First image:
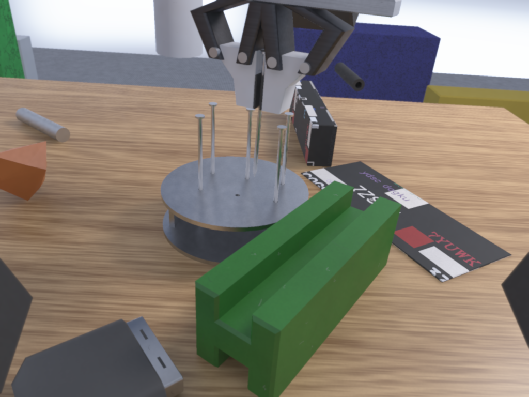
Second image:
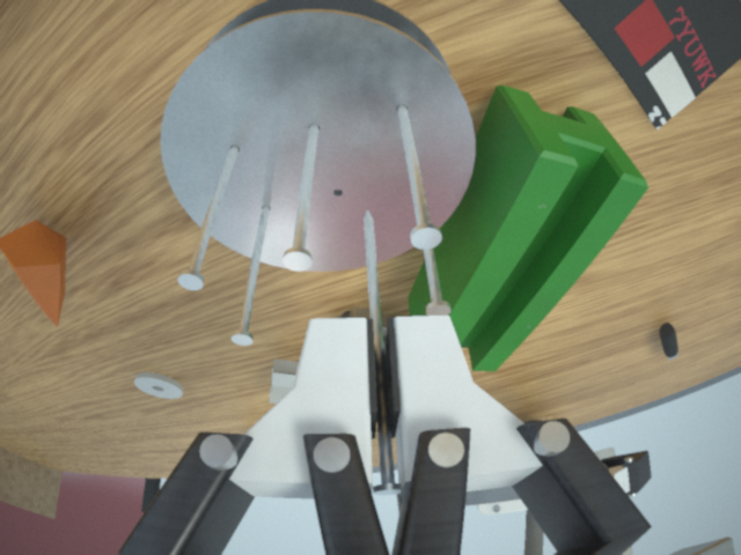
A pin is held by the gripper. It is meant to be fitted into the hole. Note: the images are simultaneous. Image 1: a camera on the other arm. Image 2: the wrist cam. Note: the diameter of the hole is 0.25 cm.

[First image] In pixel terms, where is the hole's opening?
(237, 195)

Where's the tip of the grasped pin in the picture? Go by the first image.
(254, 176)

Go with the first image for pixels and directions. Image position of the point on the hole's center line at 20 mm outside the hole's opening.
(238, 160)

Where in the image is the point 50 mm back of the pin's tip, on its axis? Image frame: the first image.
(263, 78)

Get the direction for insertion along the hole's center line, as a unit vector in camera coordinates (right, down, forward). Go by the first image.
[-0.06, 0.86, 0.50]

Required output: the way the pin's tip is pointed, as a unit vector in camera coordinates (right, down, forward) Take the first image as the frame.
[-0.09, 0.87, 0.49]

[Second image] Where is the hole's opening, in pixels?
(338, 192)

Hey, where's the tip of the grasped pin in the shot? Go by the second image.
(367, 210)

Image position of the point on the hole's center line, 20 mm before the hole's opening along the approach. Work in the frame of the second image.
(336, 248)

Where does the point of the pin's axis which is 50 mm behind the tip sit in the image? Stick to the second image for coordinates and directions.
(383, 418)

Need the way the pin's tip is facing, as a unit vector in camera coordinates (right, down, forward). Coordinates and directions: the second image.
[-0.05, -0.77, 0.64]

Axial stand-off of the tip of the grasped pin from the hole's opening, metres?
0.011 m

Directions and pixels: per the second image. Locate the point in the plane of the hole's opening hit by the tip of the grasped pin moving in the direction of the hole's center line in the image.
(366, 180)

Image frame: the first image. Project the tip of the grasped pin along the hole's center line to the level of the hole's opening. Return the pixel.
(253, 196)

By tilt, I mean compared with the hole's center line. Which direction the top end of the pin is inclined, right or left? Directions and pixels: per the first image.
It is inclined to the right.

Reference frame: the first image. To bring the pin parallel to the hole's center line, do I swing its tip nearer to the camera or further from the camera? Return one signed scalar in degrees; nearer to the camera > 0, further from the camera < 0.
-1

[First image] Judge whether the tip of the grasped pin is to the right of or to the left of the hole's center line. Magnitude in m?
Right, 0.008 m

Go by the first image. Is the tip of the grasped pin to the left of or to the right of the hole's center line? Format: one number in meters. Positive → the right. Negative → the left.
0.008

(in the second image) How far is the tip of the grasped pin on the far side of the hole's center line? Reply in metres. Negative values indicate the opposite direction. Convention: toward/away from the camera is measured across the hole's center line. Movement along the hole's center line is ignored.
-0.004

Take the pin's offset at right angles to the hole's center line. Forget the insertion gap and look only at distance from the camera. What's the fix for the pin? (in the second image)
Move it away from the camera.

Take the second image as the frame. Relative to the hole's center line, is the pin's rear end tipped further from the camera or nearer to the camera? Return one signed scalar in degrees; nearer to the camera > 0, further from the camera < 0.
1
